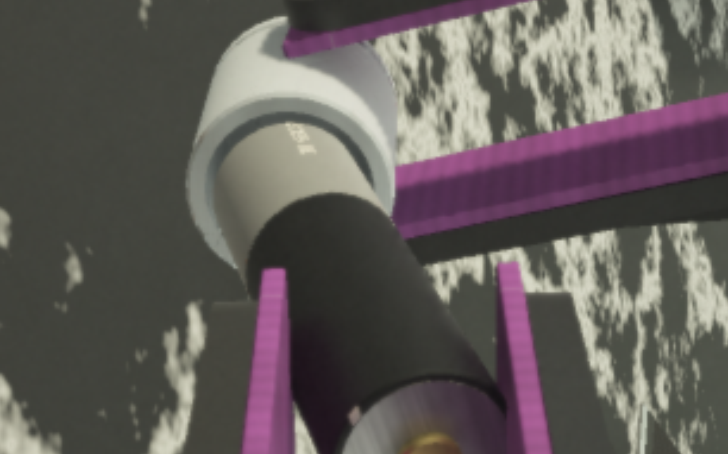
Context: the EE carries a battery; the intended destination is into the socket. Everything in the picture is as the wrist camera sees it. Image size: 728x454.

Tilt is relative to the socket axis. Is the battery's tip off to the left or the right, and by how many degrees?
The left, 15°
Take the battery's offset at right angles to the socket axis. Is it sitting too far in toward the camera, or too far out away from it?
Too far in toward the camera
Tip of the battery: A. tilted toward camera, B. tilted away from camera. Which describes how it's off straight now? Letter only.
B
